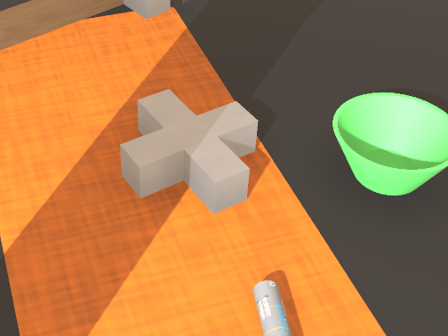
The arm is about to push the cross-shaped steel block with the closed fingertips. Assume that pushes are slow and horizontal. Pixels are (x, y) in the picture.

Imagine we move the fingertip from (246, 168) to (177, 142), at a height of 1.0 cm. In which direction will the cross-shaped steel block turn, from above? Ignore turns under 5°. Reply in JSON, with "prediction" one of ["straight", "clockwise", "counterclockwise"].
{"prediction": "counterclockwise"}
